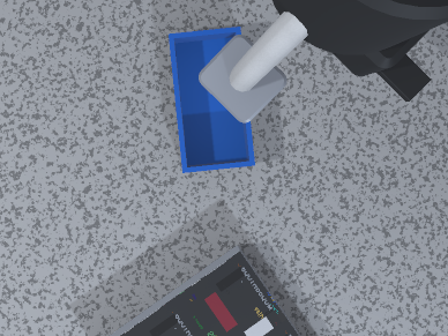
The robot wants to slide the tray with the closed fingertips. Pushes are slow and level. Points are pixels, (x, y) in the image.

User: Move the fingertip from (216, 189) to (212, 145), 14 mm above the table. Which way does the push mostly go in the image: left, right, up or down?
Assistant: up

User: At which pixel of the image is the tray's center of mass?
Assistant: (210, 100)

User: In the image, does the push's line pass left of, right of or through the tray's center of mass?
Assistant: Through it

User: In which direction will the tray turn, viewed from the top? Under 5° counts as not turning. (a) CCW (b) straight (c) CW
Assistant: b
